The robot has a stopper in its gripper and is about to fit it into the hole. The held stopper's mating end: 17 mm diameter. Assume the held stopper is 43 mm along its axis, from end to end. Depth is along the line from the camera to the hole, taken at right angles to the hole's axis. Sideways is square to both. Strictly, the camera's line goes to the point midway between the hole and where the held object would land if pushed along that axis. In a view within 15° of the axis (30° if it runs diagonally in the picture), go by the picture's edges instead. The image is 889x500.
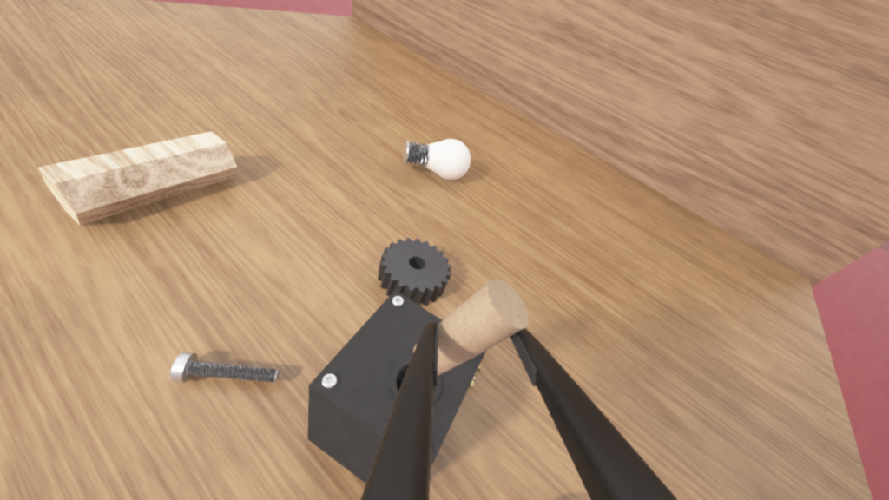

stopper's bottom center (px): [428, 358]
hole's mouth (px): [416, 382]
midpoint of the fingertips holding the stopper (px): [473, 327]
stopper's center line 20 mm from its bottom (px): [461, 335]
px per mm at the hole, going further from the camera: 2.2
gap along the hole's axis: 21.3 mm
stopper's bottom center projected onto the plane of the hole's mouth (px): [416, 381]
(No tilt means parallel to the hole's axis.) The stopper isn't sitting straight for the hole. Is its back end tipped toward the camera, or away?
Away
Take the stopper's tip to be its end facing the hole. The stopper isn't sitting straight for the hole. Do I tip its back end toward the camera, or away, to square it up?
Toward
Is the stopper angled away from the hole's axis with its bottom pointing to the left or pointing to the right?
left
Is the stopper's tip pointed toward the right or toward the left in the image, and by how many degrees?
Toward the left, 19°
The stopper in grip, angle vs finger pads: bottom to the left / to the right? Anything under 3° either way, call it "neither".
left
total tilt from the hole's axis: 22°
